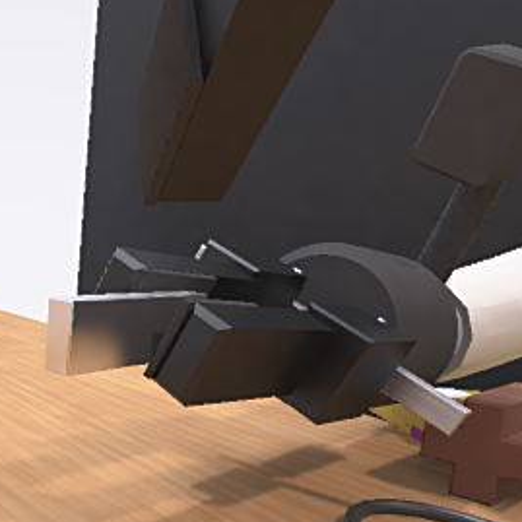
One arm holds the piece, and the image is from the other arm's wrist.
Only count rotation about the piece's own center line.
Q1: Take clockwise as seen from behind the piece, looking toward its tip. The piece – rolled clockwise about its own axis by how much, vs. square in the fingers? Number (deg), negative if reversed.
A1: 24
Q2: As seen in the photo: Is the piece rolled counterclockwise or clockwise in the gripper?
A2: counterclockwise
